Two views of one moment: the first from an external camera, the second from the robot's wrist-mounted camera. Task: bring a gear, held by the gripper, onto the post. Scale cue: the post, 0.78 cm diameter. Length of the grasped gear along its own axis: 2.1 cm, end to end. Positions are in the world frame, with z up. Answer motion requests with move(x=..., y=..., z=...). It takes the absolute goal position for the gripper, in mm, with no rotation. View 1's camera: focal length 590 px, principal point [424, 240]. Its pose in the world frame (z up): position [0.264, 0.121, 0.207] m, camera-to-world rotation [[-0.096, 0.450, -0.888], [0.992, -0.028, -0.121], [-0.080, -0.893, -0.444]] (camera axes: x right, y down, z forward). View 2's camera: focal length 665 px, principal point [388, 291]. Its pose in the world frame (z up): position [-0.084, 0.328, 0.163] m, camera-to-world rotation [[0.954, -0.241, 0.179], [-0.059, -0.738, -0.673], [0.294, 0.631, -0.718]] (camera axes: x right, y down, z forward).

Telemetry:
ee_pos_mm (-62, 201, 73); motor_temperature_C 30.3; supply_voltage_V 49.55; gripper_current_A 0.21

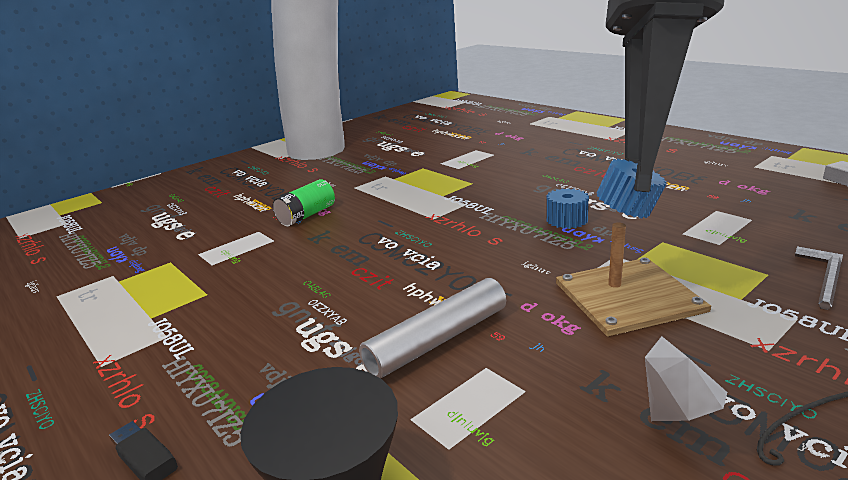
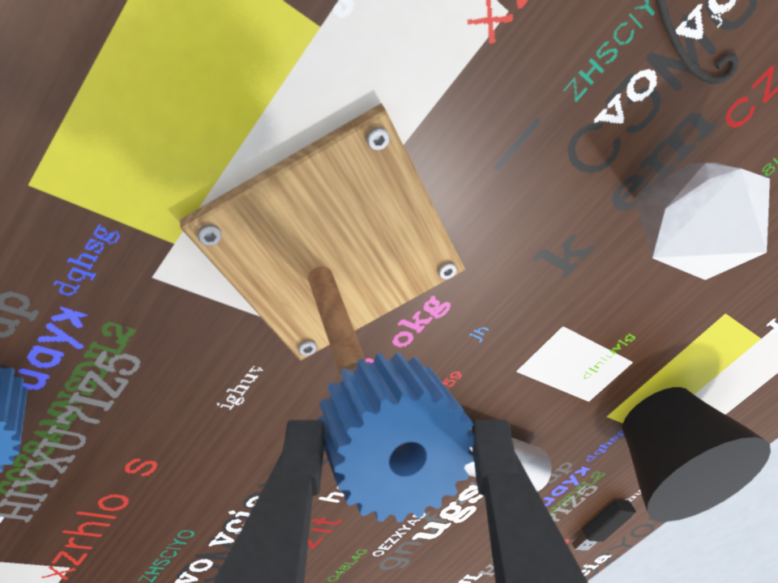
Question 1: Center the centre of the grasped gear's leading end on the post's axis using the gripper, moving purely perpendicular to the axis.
move(x=-65, y=201, z=73)
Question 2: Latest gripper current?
0.21 A
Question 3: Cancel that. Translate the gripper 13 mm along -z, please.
move(x=-62, y=201, z=60)
